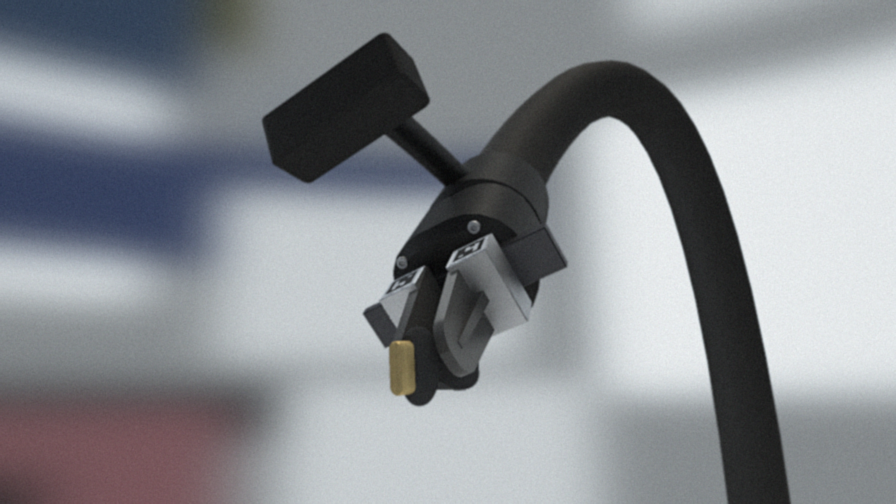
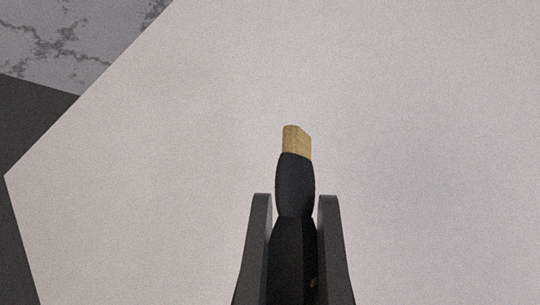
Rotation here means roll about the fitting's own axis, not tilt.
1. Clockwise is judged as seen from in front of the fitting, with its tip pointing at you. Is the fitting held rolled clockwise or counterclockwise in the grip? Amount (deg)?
Clockwise, 19°

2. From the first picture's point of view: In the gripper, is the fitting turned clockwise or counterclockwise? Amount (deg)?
Clockwise, 19°

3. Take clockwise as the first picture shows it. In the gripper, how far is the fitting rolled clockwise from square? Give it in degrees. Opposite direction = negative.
+19
